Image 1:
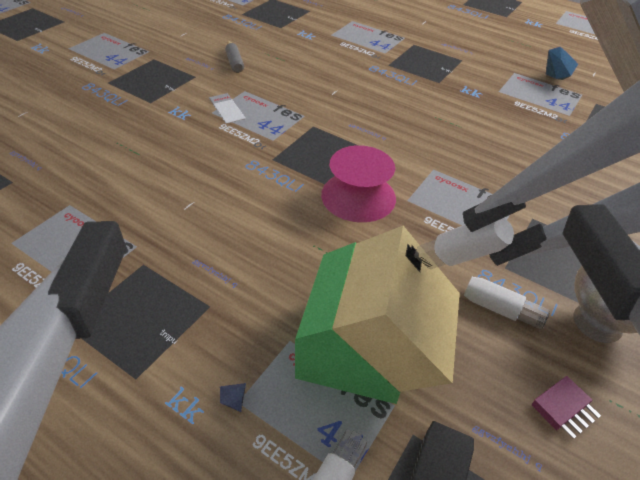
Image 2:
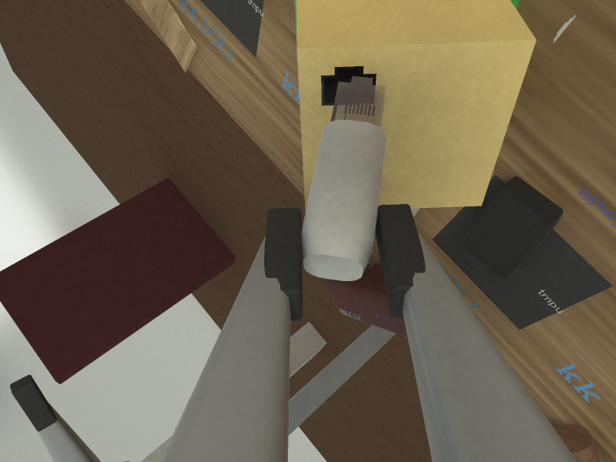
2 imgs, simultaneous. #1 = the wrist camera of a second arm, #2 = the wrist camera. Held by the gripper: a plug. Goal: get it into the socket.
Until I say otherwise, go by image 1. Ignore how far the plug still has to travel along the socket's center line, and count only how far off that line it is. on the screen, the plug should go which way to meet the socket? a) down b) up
b
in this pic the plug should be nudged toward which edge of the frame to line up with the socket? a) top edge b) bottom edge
a
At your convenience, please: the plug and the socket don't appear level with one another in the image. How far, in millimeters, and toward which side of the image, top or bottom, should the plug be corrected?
Toward the top, 1.5 mm
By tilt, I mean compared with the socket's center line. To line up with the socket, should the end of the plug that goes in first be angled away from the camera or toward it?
toward
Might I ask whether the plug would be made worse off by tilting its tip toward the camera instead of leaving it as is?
No
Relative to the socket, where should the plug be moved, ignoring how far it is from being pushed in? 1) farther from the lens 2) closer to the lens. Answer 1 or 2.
2
